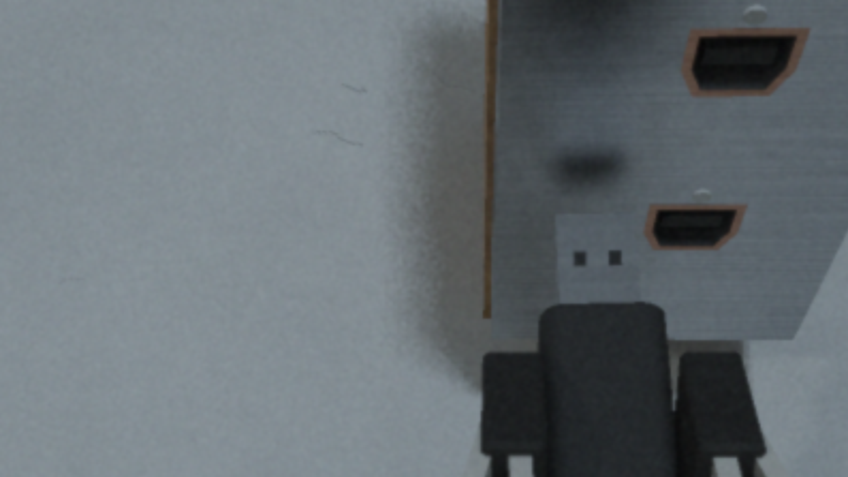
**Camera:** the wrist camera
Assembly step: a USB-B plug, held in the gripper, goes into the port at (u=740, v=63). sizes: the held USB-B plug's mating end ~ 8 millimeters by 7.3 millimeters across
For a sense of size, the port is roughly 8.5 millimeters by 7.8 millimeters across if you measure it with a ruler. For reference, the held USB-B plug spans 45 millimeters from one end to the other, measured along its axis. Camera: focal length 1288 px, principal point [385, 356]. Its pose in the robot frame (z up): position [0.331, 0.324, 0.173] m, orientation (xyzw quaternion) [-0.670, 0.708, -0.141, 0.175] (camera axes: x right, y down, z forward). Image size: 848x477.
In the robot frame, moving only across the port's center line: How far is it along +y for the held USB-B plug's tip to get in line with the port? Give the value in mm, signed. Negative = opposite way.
-11
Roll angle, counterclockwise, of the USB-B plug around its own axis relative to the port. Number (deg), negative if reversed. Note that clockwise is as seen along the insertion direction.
1
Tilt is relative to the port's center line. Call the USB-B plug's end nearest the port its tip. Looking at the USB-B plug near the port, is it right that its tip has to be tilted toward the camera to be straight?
Yes
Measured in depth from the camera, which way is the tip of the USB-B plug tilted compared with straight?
Away from the camera
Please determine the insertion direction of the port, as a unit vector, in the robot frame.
[1.00, -0.08, 0.00]
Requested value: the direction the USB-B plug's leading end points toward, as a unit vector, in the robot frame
[1.00, -0.06, -0.04]
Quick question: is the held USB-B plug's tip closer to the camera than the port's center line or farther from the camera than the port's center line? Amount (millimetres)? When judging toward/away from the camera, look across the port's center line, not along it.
20 mm farther
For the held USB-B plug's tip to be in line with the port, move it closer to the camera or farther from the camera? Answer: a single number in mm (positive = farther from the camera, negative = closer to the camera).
-20
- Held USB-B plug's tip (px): [592, 231]
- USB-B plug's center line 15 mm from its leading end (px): [600, 357]
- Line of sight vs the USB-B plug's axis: 57°
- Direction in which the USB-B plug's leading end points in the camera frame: [0.02, -0.88, 0.47]
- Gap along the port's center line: 4 mm
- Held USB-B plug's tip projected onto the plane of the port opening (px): [590, 200]
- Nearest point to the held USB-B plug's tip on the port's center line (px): [743, 98]
